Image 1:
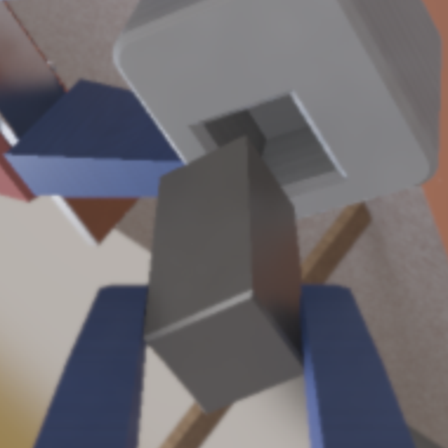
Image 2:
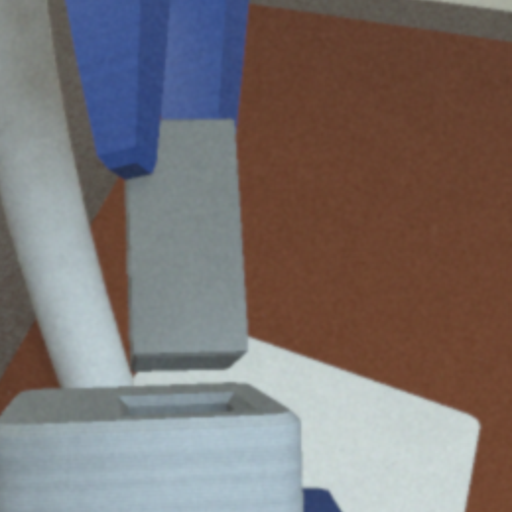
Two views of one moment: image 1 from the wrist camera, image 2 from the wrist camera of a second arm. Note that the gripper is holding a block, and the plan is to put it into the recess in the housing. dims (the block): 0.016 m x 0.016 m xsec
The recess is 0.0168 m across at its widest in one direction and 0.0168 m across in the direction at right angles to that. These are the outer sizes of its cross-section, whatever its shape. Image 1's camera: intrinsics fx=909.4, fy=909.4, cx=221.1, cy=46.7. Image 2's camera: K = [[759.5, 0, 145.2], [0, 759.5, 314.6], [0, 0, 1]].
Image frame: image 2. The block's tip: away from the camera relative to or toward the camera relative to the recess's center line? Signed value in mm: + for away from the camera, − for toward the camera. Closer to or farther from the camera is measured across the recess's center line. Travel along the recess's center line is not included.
-6.3

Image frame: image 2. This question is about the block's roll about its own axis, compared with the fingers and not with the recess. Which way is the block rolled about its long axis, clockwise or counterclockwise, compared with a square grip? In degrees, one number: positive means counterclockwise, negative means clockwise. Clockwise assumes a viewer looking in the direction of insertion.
+30

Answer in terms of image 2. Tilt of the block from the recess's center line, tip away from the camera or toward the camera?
Toward
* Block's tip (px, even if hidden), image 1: (227, 189)
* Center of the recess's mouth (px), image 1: (268, 152)
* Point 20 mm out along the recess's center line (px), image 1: (245, 239)
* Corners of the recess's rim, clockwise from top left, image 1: (200, 129), (288, 99), (336, 176), (249, 201)
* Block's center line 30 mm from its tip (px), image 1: (228, 324)
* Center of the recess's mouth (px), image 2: (182, 402)
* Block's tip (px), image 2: (185, 364)
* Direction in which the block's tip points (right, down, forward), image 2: [0.03, 0.98, -0.20]
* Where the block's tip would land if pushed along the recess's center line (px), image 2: (187, 408)
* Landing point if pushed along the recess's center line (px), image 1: (235, 162)
